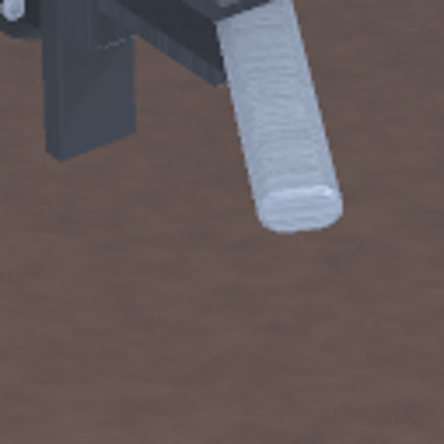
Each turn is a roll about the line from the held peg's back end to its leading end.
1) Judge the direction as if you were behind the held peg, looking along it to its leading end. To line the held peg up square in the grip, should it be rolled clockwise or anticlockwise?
Anticlockwise
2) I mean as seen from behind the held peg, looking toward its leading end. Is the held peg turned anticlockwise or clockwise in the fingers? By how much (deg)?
7.9° clockwise
